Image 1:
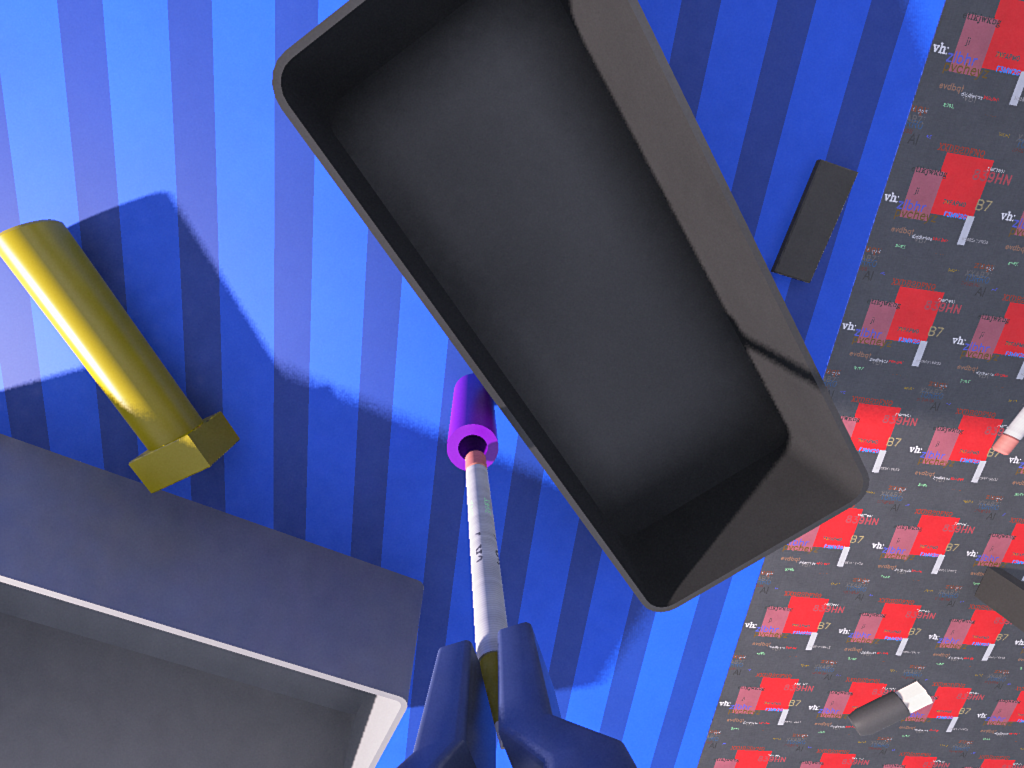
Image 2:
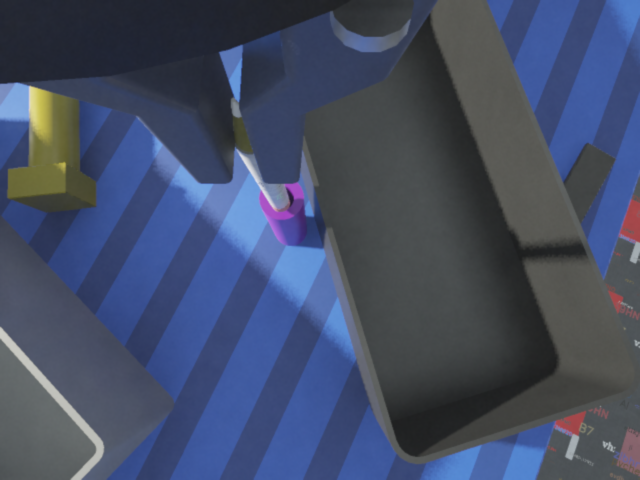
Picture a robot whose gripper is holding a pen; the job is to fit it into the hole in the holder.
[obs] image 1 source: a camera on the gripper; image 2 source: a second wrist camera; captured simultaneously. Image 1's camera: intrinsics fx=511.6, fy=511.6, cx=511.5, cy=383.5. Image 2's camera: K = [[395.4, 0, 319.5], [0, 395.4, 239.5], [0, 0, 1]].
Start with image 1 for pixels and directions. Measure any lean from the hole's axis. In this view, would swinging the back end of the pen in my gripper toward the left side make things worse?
No

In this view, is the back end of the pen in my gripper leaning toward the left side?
No
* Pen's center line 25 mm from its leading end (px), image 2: [275, 191]

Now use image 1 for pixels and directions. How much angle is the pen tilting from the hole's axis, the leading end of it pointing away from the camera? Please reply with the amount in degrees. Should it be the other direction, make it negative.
-6

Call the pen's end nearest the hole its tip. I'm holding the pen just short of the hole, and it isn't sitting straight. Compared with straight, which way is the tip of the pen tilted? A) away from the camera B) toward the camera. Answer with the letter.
B
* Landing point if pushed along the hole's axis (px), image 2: [281, 205]
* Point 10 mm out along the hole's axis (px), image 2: [279, 190]
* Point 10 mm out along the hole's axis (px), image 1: [472, 460]
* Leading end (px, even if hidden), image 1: [475, 458]
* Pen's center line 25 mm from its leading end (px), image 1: [479, 500]
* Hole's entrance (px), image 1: [472, 448]
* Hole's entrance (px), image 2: [281, 197]
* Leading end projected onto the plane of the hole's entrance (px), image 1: [475, 455]
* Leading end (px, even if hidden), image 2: [280, 203]
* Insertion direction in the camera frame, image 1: [-0.07, -0.30, 0.95]
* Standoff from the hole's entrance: 2.1 mm

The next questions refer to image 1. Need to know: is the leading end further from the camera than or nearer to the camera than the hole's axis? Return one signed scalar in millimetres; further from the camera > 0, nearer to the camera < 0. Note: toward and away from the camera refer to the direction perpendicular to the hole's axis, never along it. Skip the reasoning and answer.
2.9

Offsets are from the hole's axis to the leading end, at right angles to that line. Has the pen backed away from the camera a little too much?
Yes
